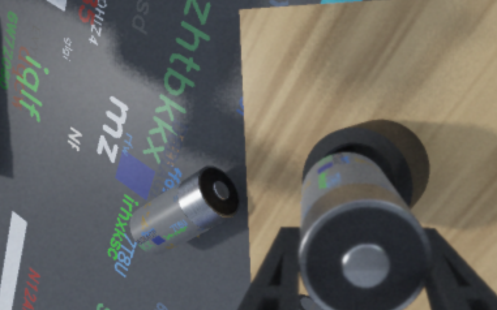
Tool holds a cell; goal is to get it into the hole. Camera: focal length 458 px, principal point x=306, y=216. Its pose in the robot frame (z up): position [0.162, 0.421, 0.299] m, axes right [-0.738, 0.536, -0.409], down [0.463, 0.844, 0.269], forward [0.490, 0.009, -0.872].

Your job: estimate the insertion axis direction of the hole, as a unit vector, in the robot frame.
[0.00, 0.00, -1.00]

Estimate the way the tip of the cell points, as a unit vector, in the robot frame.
[0.32, -0.26, -0.91]

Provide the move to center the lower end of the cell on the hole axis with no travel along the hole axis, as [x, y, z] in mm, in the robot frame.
[2.2, -0.7, 0.0]

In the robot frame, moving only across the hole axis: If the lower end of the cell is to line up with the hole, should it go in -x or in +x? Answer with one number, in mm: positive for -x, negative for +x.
-2

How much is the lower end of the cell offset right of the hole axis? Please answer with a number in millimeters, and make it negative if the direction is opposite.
2

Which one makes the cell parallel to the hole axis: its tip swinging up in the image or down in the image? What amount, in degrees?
1 degree down

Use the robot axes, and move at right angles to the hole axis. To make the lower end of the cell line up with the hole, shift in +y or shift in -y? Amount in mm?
1 mm -y

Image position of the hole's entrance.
x=354, y=185

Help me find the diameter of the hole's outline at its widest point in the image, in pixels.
80

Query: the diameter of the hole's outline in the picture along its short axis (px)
75

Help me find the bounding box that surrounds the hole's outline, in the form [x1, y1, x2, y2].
[317, 145, 394, 224]

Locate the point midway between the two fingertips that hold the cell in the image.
x=357, y=235

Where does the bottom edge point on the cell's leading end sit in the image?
x=343, y=236

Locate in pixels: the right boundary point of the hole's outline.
x=394, y=189

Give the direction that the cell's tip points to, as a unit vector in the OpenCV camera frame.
[0.00, -0.31, 0.95]

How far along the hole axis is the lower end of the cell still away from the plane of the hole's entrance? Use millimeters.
16 mm

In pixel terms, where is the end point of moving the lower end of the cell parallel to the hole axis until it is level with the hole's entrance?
x=361, y=184

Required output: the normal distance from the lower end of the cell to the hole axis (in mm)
2
